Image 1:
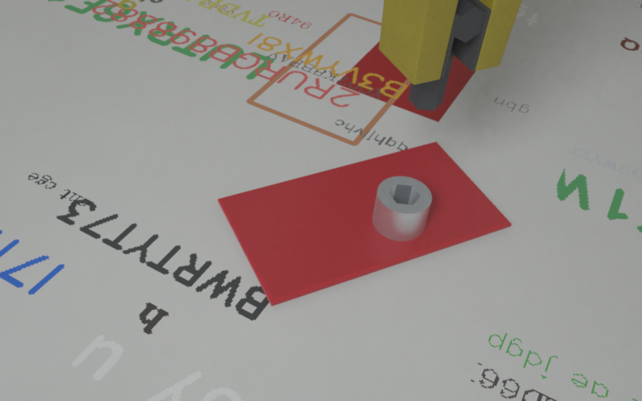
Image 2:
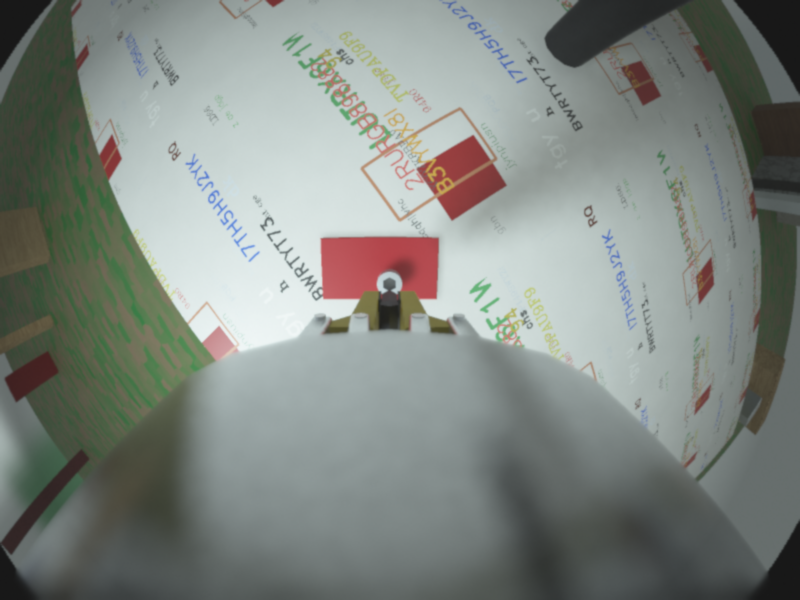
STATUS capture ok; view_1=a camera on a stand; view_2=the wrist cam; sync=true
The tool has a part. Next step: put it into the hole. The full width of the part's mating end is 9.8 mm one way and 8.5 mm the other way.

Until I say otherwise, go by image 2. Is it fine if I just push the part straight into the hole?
Yes. It's lined up and straight, so guide it straight in.
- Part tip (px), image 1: (424, 102)
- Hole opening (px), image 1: (404, 194)
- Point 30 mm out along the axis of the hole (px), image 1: (421, 120)
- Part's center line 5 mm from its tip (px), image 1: (428, 88)
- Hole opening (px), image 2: (389, 284)
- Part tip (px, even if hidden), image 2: (389, 297)
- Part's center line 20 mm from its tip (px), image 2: (389, 306)
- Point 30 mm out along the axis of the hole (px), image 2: (389, 294)
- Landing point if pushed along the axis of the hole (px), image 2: (389, 284)
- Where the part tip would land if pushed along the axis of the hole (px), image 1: (404, 194)
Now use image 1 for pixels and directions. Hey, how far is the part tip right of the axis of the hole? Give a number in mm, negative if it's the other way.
0.0
